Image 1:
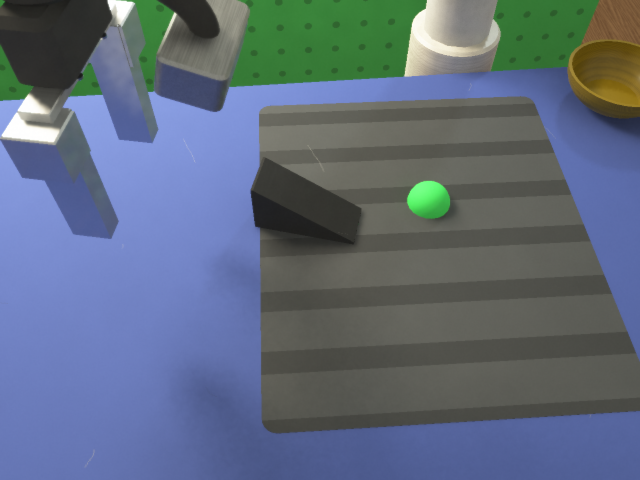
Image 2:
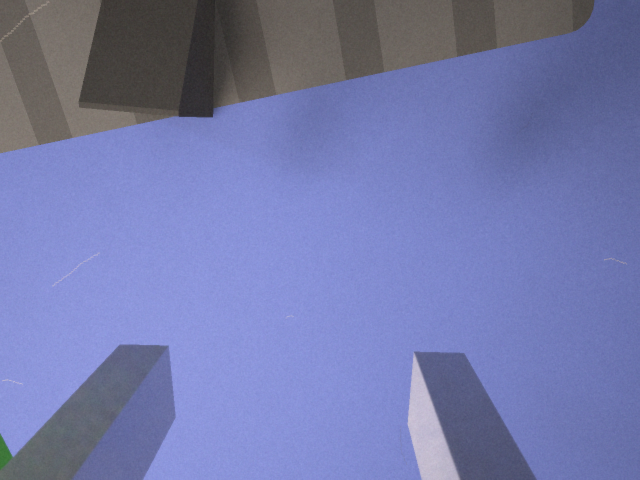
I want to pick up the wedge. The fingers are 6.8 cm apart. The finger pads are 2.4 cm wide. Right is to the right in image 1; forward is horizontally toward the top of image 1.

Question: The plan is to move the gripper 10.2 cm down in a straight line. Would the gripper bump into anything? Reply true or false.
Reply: true
